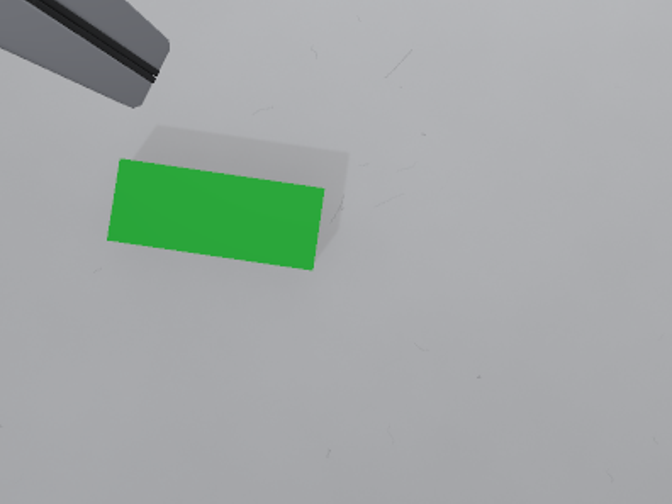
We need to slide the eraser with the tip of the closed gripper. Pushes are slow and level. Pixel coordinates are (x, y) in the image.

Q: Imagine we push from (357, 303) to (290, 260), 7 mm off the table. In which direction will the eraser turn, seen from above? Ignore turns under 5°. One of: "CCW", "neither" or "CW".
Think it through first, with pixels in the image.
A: In the image, it goes mostly left.
The center of mass is at (217, 214).
The push's line passes through the center of mass.
Pushing left, through the center of mass, slides it with almost no turn.
Answer: neither
